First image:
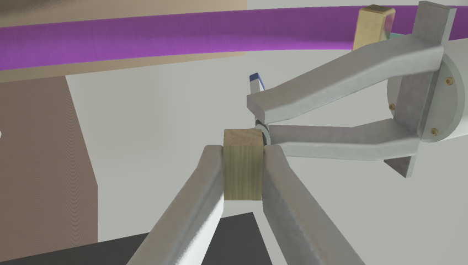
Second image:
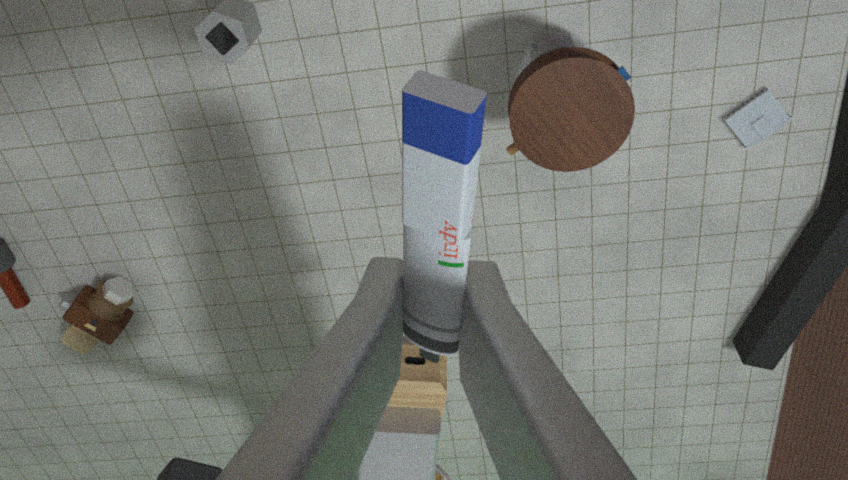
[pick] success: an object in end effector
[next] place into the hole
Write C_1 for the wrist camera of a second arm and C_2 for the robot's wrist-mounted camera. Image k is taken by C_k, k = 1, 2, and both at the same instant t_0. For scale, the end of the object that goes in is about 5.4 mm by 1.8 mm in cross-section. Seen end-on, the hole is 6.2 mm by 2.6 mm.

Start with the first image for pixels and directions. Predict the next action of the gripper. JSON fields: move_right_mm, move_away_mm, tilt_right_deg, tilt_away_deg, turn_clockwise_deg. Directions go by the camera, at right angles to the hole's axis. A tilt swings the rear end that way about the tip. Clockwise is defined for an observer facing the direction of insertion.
{"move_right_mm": -11.8, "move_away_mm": -3.9, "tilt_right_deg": 0, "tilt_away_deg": 2, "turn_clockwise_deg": -25}
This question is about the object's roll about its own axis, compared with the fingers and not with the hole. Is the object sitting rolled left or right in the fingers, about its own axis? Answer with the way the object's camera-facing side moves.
left
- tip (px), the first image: [264, 143]
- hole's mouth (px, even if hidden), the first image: [241, 161]
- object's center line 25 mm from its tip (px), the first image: [261, 121]
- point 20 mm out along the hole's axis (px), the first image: [240, 140]
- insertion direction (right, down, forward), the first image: [-0.01, 0.46, -0.89]
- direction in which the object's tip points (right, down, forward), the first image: [-0.01, 0.49, -0.87]
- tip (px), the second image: [429, 357]
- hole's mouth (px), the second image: [415, 360]
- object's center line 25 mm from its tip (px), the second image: [432, 299]
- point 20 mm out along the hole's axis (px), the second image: [418, 322]
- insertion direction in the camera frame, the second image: [-0.06, 0.65, 0.76]
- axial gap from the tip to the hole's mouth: 0.022 m
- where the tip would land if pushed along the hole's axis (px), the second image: [423, 399]
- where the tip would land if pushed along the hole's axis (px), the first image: [267, 167]
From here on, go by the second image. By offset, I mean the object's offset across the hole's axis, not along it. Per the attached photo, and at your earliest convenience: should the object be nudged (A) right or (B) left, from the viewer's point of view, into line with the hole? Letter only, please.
B
